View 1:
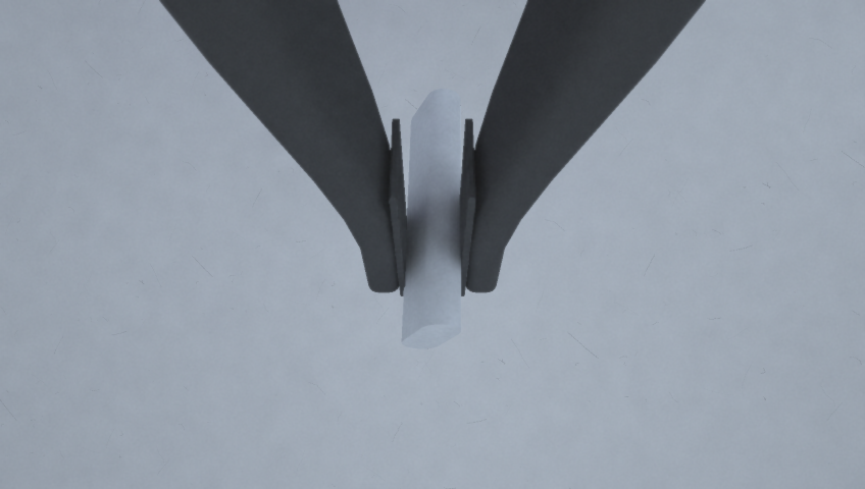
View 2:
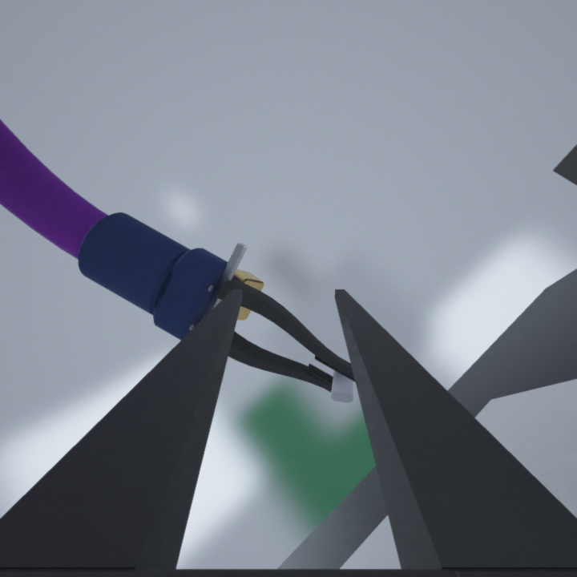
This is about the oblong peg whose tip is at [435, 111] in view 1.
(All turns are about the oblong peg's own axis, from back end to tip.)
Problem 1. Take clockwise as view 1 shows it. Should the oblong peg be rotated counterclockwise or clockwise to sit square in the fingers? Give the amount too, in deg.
24° counterclockwise

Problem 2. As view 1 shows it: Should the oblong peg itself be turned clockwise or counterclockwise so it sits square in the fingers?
counterclockwise

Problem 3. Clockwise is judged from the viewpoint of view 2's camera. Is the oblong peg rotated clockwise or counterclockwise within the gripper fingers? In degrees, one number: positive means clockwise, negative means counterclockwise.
-24

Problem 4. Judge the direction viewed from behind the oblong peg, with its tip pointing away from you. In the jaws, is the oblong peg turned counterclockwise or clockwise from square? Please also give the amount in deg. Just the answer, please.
24° clockwise

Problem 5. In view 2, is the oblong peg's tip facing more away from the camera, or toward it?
toward
